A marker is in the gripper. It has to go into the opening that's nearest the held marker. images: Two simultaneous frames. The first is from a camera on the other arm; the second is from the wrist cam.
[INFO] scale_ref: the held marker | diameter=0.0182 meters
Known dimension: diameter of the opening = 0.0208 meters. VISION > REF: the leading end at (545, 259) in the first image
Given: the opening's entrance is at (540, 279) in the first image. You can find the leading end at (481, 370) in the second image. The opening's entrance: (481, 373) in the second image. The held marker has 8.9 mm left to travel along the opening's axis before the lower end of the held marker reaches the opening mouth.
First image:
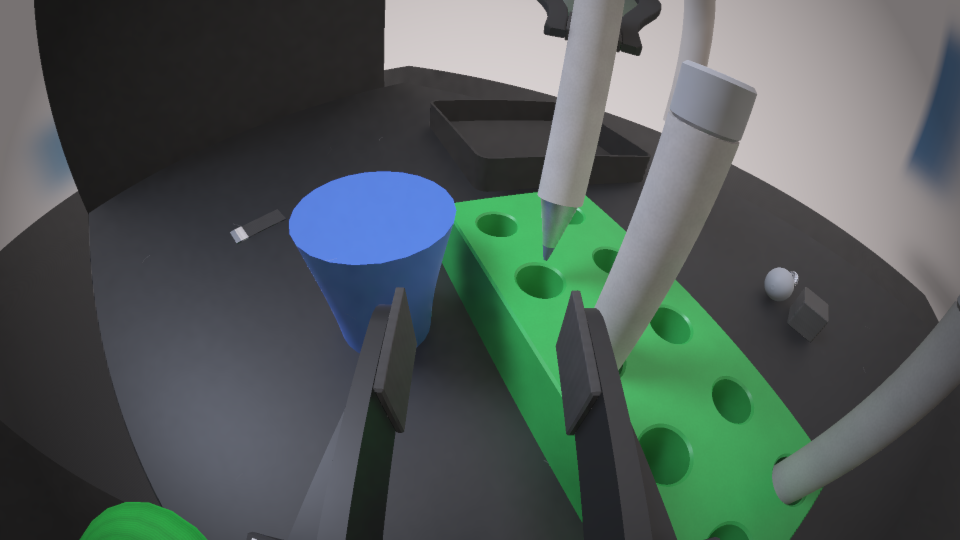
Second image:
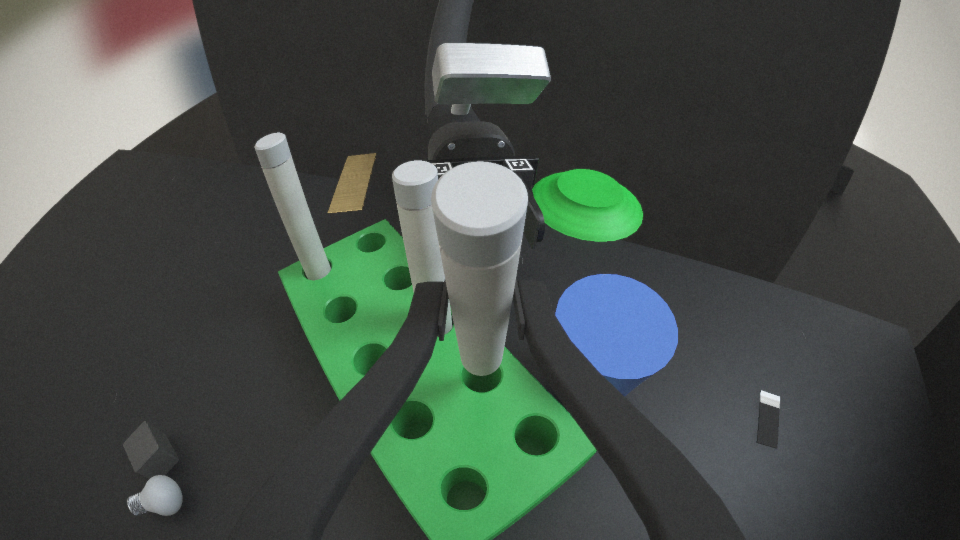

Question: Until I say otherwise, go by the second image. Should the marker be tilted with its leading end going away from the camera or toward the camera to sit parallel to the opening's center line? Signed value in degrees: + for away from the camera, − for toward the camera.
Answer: -15
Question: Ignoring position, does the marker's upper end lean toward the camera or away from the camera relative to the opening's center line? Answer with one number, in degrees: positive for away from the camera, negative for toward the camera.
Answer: -15
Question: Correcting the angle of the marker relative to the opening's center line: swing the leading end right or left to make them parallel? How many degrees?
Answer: 0°
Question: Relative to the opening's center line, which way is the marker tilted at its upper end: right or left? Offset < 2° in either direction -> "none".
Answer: none
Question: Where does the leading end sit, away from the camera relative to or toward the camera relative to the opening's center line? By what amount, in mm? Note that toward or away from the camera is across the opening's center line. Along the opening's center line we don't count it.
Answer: Toward, 2.7 mm
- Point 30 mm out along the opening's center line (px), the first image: (556, 221)
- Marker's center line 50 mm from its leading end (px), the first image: (573, 140)
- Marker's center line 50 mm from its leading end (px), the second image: (481, 338)
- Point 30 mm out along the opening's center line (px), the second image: (481, 342)
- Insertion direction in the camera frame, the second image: [0.01, 0.69, 0.73]
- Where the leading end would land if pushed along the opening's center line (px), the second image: (481, 378)
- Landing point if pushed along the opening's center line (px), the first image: (541, 275)
